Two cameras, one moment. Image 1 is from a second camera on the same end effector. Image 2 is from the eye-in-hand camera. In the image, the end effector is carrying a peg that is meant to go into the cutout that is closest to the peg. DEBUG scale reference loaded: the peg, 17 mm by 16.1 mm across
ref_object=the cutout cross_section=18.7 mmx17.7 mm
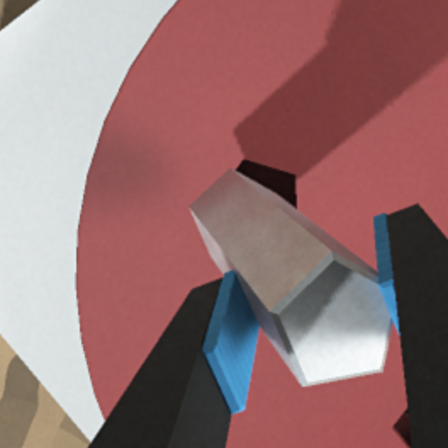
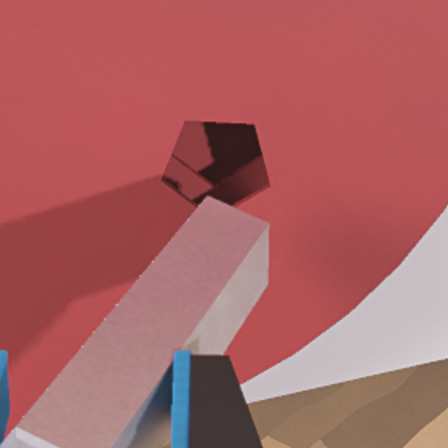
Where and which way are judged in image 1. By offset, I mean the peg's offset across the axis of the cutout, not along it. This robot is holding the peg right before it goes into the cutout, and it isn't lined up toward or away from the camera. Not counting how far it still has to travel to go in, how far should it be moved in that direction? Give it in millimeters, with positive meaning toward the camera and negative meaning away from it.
-3 mm

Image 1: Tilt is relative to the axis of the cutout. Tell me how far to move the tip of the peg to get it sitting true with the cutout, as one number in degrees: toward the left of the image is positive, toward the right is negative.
-14°

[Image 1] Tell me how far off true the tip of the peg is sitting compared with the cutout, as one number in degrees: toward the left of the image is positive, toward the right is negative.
14°

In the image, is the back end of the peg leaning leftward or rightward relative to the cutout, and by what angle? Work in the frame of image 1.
Rightward, 14°

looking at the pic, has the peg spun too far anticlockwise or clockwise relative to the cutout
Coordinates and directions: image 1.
clockwise

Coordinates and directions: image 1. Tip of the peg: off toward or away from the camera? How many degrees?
Away, 13°

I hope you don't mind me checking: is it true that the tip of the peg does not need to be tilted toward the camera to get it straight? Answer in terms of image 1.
No

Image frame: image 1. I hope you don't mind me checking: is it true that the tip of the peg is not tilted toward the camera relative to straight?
Yes

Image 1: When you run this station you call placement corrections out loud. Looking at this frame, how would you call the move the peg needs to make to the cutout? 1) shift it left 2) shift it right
2
